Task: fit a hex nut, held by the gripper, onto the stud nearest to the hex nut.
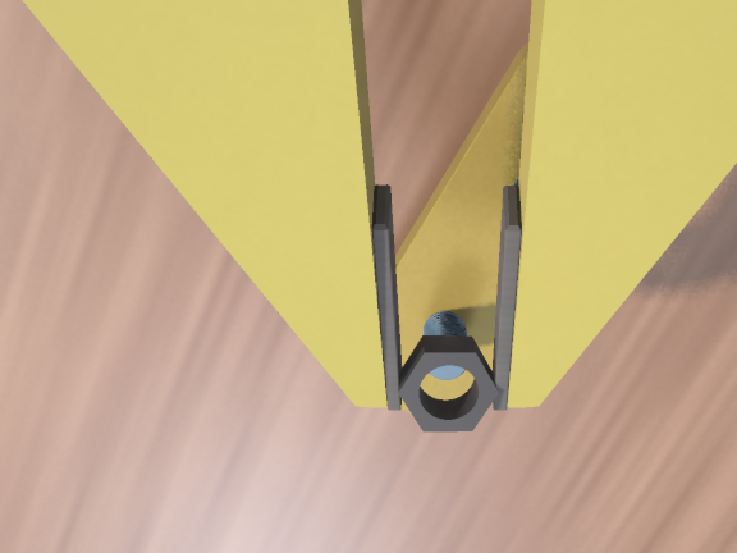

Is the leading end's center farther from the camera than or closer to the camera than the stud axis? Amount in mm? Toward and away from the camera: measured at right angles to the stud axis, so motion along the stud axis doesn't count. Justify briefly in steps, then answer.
Leading end at [446, 373], stud at [446, 359]
Gap along the axis ≈ 11.6 mm
Pushed straight on, it lands at [444, 335]
Its miss has a component of 24.0 px closer to the camera
Scale that way ≈ 7.4 px/mm
Offset = 24.0 / 7.4 = 3.2 mm
So: closer, 3.2 mm
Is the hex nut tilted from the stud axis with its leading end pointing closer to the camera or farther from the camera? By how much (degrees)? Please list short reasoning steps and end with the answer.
If it were straight, the hex nut would be seen about 24° from end-on
It's seen about 25° from end-on
Its tail end leans 25 - 24 = 1° farther from the camera, so its leading end points closer to the camera
So: closer, 1 degree
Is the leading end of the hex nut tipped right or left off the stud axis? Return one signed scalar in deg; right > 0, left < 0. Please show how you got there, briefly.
Leading end at [446, 373]
10 mm back along its center line: [451, 413]
If it were straight, that would be at [447, 412]
The difference has a component of 3.9 px right
At about 9.46 px/mm, that's 3.9 / 9.46 = 0.4 mm
Its tail end leans asin(0.4 / 10) = 2° that way, so its leading end points left
So: -2
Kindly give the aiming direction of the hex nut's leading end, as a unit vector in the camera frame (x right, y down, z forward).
[-0.10, -0.49, 0.87]
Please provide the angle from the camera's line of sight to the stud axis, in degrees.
23 degrees
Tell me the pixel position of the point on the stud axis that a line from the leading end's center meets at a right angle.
[448, 399]
